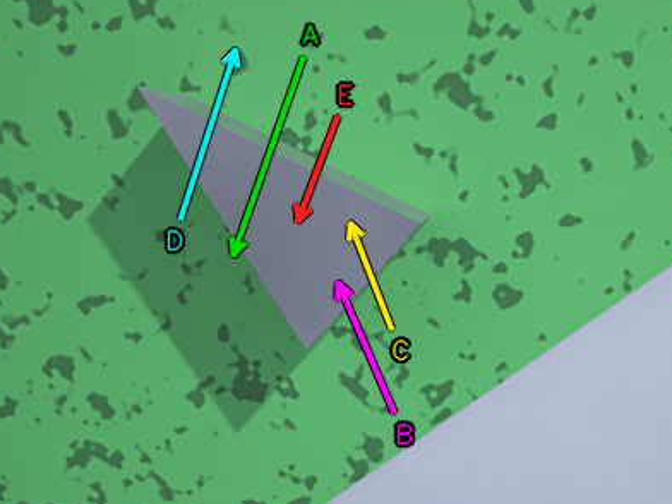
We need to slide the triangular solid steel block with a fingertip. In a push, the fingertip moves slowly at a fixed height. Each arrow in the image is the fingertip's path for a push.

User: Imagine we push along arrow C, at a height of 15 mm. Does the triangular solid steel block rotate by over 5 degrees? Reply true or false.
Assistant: true
